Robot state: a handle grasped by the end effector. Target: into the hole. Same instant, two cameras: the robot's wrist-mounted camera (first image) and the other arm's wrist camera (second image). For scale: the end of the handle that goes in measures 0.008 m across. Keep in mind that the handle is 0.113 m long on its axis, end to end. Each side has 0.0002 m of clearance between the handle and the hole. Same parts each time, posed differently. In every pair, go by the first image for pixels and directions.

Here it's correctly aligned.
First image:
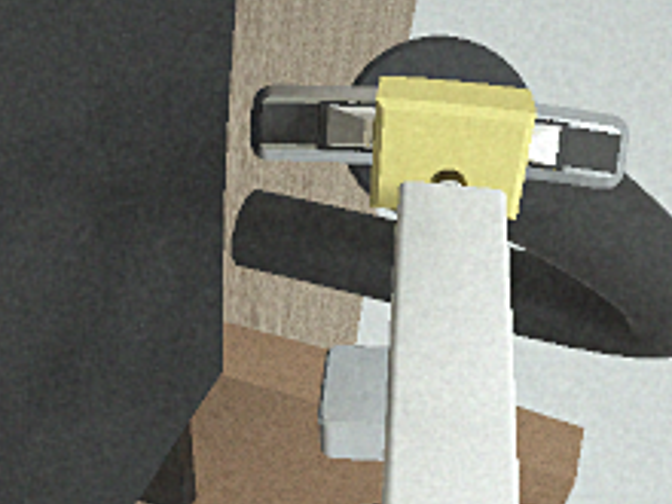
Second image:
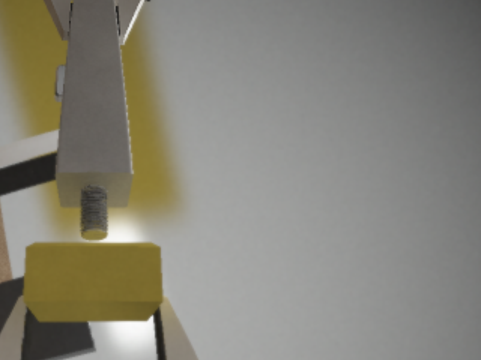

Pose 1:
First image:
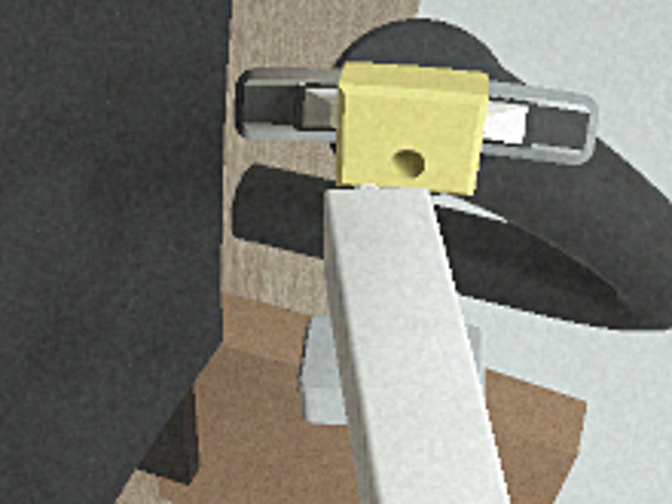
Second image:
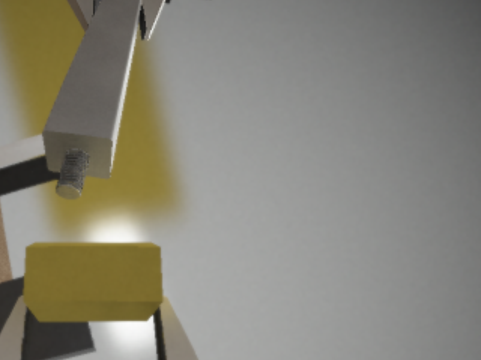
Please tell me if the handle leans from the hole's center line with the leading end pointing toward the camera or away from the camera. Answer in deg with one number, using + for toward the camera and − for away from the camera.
-4
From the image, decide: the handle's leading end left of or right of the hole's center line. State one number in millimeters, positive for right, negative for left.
-8
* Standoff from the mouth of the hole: 19 mm

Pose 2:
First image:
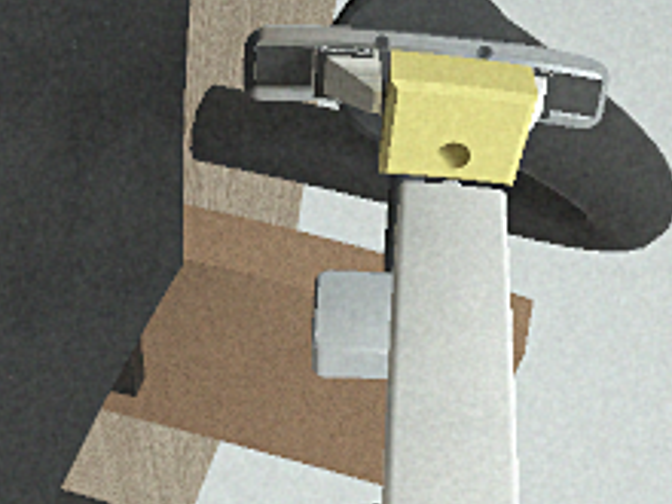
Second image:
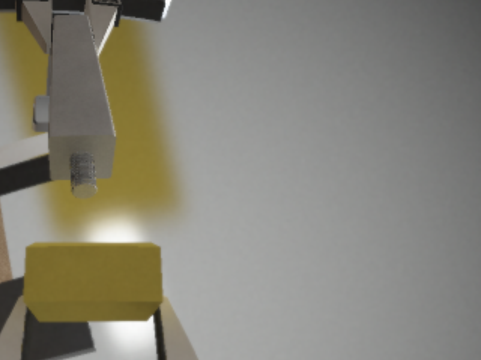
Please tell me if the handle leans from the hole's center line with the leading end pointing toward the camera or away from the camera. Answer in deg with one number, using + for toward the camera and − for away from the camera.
-10
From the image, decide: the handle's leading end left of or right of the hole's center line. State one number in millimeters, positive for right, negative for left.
-2
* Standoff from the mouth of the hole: 22 mm

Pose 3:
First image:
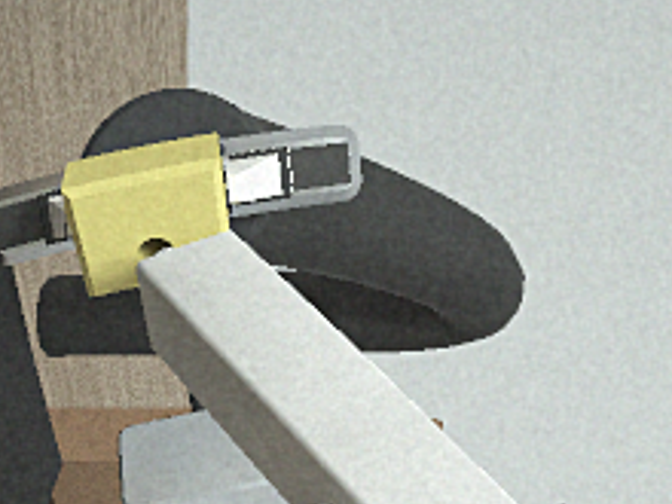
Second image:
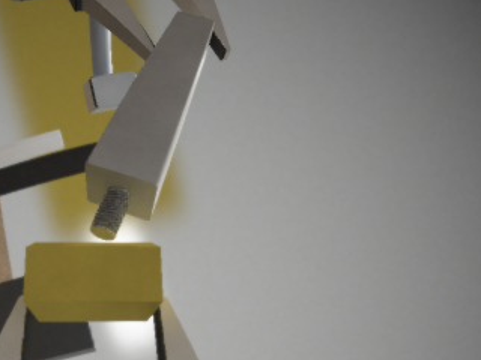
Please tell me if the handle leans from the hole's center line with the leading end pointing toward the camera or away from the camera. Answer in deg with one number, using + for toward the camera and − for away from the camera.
-6
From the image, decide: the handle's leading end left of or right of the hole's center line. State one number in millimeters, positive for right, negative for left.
2
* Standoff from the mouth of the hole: 5 mm
